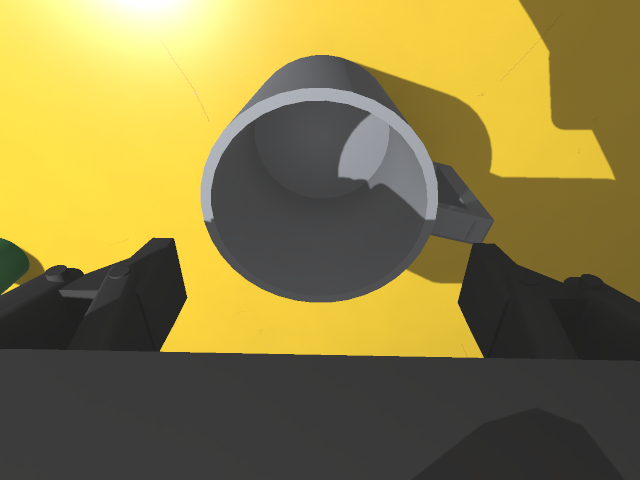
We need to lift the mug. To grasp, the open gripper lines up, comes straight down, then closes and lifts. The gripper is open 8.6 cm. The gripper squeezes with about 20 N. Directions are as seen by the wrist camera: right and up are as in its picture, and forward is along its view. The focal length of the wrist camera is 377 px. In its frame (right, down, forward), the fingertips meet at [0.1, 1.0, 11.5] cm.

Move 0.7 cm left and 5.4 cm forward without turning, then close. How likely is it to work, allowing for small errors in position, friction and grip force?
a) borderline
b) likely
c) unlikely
c

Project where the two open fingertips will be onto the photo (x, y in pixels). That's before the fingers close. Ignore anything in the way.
[209, 260] and [401, 264]
